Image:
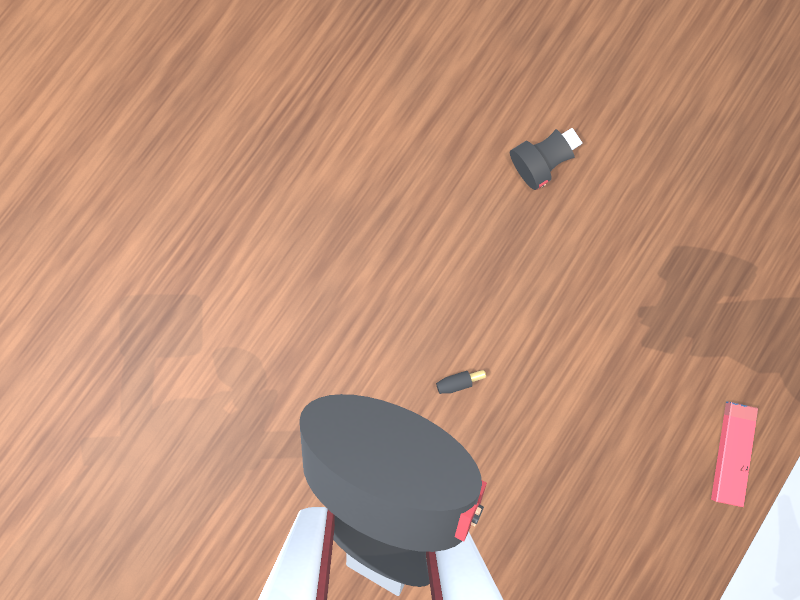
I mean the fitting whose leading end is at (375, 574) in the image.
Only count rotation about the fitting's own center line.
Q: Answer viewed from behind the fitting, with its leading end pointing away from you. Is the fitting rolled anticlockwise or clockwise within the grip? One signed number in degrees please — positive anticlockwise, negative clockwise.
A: -30.5
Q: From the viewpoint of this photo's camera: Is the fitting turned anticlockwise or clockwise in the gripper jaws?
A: Clockwise
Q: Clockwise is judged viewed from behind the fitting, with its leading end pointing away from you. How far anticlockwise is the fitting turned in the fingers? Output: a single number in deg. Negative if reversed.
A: -30.5
